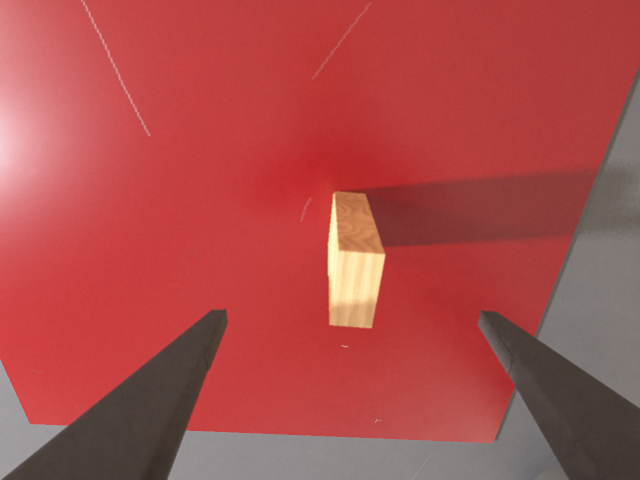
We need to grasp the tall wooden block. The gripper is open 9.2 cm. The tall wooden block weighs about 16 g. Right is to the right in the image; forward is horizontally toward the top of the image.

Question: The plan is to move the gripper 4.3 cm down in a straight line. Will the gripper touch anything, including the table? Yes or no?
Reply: No
